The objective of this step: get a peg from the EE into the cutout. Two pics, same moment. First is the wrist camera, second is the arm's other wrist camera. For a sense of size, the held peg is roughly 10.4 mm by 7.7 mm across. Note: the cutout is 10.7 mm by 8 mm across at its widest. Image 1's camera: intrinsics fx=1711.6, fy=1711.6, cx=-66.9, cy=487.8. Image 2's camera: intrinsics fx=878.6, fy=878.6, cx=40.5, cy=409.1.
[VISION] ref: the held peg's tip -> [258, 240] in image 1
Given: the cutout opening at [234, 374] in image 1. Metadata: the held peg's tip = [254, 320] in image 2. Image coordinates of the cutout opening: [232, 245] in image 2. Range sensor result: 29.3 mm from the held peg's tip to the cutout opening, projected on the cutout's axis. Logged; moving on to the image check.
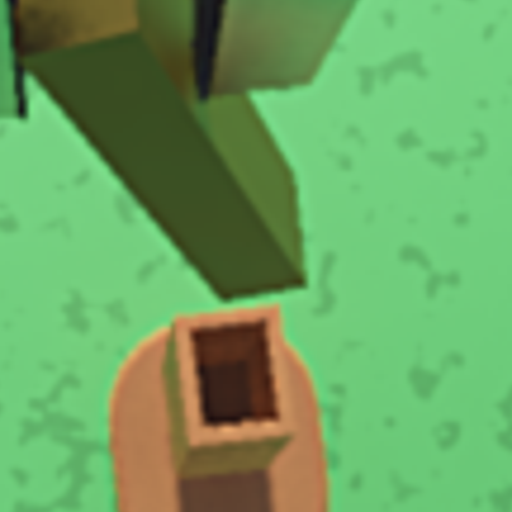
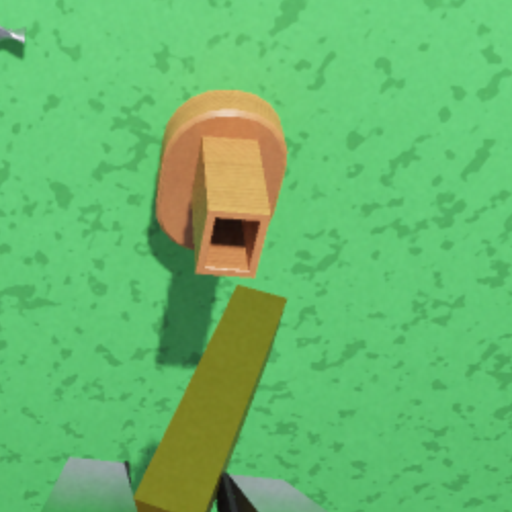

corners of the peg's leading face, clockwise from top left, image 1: [210, 193], [296, 175], [308, 288], [221, 304]
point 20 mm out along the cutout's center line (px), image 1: [254, 333]
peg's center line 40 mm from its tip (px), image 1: [123, 44]
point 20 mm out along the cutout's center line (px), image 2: [239, 314]
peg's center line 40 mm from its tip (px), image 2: [184, 481]
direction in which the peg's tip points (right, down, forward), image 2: [0.39, -0.56, 0.74]
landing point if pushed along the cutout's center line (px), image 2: [240, 215]
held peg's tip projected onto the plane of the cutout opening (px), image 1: [229, 314]

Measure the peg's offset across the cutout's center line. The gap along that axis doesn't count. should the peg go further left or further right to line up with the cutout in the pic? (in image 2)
further left

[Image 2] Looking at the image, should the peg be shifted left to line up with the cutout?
Yes

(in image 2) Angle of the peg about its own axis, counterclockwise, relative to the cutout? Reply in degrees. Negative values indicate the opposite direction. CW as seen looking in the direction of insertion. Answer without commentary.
-1

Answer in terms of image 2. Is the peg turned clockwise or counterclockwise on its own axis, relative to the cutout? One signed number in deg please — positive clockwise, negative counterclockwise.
+1

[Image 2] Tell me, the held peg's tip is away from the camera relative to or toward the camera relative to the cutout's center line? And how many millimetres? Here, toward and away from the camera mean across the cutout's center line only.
toward, 6.0 mm

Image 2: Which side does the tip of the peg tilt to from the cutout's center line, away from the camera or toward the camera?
away

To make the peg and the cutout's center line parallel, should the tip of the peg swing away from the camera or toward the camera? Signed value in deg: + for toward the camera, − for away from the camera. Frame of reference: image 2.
+12

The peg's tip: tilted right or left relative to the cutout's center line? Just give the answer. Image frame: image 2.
right

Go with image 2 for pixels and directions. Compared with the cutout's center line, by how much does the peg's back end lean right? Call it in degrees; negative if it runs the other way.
-15
